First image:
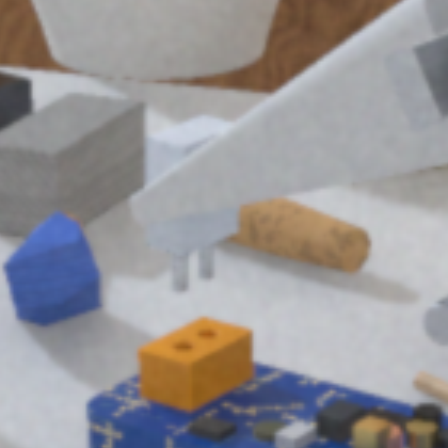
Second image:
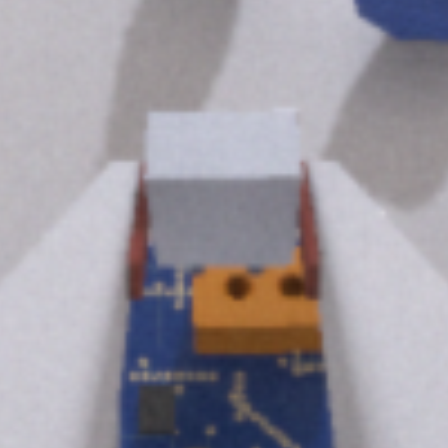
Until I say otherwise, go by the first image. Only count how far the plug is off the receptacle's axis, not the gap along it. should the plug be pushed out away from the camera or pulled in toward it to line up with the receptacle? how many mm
pushed out away from the camera, 7.4 mm
